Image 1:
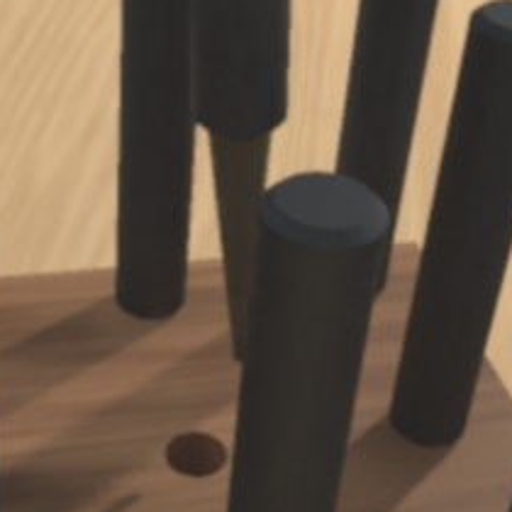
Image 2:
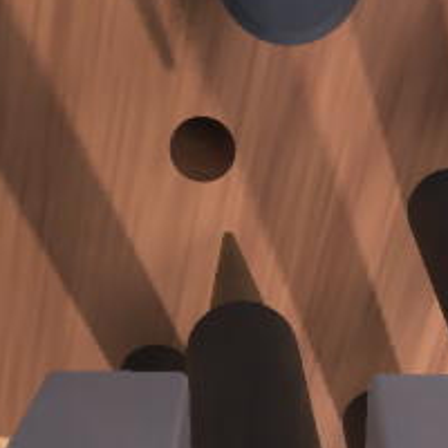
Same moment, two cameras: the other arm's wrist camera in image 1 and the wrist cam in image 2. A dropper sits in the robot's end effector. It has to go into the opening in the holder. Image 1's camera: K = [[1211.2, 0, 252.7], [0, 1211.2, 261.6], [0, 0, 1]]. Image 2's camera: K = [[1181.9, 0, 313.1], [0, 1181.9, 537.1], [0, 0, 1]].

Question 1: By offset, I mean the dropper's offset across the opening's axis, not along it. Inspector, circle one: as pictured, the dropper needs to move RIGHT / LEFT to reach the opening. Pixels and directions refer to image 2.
Left
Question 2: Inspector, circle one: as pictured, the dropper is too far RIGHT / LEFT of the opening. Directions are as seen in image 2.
Right
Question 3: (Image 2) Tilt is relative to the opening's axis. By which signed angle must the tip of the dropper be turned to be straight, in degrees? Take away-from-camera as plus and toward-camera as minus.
-4°
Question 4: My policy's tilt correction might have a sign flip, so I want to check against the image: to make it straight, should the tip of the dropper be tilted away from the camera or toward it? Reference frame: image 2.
The tip should be tilted toward the camera.
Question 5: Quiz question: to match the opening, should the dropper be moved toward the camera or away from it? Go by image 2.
Toward it
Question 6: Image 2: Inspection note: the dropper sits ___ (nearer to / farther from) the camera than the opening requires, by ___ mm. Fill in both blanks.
Farther from, 6.0 mm
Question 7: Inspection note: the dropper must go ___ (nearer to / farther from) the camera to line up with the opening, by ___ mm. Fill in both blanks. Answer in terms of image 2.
Nearer to, 6.0 mm
